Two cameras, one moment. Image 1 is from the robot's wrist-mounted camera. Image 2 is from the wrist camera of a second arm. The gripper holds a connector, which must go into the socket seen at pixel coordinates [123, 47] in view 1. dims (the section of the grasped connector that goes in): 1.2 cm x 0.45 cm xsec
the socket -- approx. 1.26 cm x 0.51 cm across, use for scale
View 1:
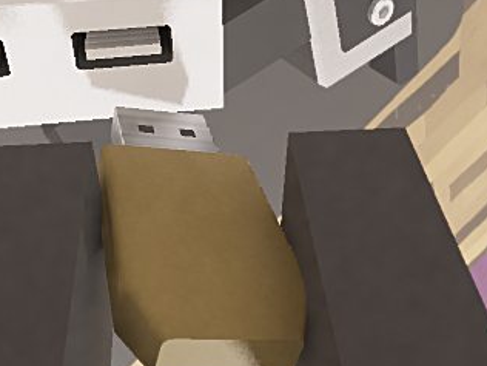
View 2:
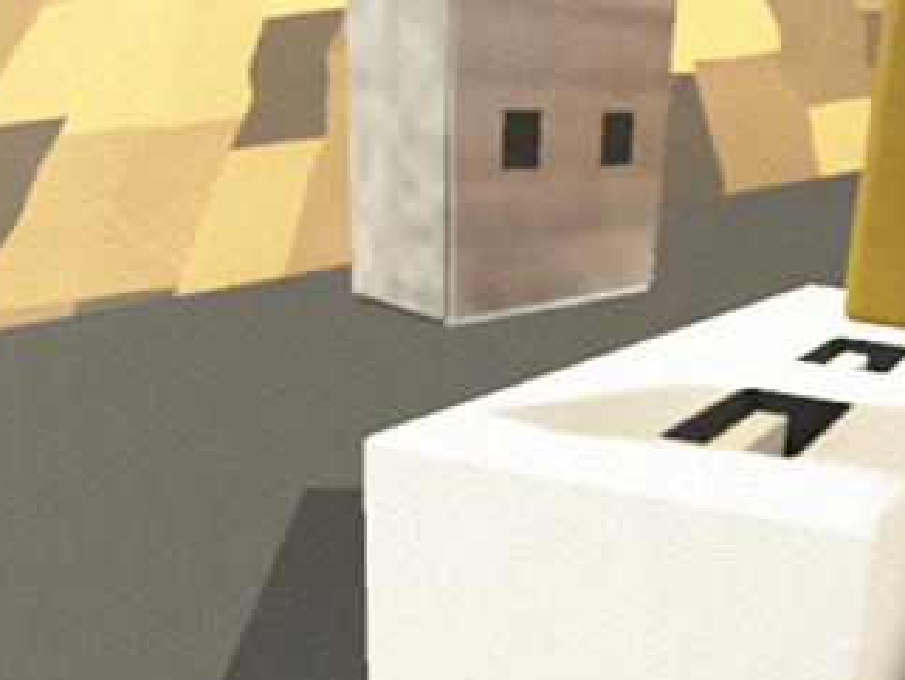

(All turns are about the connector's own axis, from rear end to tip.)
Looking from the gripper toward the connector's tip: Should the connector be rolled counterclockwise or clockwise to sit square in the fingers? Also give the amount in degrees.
counterclockwise, 14°

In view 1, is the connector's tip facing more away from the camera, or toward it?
away

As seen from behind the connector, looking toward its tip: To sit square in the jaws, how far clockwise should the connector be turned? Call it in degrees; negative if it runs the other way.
-14
